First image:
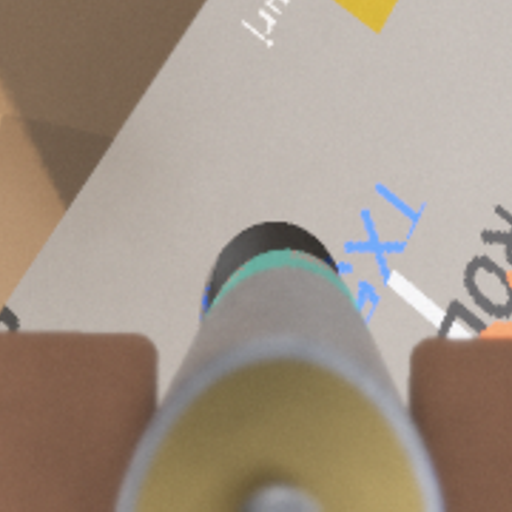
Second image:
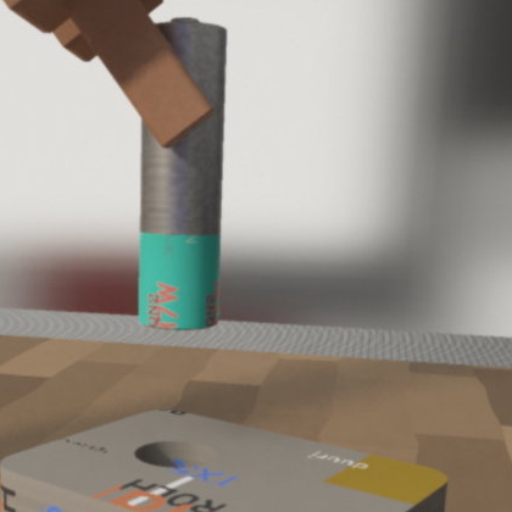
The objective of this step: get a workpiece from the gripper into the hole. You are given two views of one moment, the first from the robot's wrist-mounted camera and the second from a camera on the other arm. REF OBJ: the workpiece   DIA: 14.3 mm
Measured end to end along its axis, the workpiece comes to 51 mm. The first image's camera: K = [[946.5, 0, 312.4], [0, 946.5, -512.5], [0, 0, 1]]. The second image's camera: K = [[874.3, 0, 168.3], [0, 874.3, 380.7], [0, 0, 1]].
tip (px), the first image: x=284, y=357
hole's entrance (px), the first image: x=273, y=315
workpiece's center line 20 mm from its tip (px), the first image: x=283, y=409
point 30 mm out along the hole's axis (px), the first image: x=268, y=367
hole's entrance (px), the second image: x=176, y=453
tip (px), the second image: x=178, y=323
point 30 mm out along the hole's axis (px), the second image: x=179, y=295
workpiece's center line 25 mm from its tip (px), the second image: x=181, y=181
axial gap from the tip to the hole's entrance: 25.0 mm
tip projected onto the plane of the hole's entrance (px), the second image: x=175, y=455
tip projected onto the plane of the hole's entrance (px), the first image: x=285, y=316
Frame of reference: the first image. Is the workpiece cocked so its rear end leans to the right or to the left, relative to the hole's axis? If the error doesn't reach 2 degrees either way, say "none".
none
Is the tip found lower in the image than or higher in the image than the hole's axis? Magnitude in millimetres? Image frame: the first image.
lower, 0.1 mm
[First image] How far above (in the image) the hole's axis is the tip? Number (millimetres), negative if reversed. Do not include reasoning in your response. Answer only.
-0.1
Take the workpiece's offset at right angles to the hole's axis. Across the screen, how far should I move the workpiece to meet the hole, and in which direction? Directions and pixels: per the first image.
1.2 mm to the left
